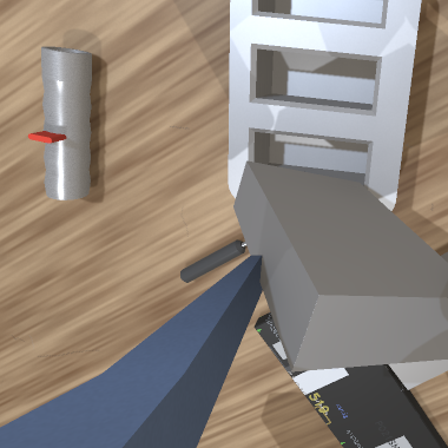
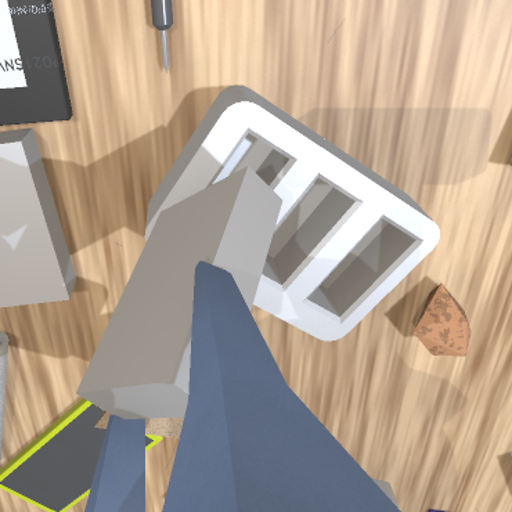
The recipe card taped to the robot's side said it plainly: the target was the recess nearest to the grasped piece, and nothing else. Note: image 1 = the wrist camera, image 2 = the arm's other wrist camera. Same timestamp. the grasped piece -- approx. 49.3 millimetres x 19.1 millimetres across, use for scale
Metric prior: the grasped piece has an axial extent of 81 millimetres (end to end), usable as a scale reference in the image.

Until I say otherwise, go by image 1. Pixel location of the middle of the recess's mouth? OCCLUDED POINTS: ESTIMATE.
[308, 161]

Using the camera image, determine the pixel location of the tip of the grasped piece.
[300, 193]

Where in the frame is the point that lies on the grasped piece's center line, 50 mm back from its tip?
[348, 260]

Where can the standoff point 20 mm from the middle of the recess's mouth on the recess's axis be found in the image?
[299, 173]

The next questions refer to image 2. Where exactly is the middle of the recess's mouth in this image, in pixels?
[233, 197]

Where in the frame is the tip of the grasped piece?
[217, 206]

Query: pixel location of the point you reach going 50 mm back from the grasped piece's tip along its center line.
[175, 315]

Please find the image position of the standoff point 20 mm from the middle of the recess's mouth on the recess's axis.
[238, 219]

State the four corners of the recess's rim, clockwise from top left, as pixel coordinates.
[249, 134], [290, 160], [219, 252], [180, 231]

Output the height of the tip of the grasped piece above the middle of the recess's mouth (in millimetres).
17.8 mm

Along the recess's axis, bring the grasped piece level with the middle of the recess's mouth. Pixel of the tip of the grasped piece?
[214, 188]

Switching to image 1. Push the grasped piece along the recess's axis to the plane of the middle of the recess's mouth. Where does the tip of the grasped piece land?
[308, 181]

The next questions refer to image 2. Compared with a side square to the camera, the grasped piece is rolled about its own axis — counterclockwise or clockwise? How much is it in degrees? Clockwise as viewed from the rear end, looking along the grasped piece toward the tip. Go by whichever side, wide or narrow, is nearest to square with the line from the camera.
clockwise, 32°

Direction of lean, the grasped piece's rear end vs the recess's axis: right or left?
left

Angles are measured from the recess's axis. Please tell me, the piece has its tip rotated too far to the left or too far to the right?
Too far to the right.

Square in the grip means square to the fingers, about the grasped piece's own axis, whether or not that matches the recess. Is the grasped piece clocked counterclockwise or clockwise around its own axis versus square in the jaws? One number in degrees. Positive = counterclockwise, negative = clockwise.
-21

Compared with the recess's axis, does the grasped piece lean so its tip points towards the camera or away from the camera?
towards

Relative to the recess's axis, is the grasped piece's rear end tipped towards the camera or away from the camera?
away

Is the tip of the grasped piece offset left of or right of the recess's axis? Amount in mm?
left, 6.9 mm

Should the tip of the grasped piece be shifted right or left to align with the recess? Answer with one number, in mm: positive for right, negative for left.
6.9

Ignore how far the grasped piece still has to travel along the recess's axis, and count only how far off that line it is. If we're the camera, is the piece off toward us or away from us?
toward us

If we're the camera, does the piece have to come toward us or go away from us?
away from us

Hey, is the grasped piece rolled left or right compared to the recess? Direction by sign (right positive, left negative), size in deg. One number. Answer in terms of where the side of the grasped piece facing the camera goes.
14
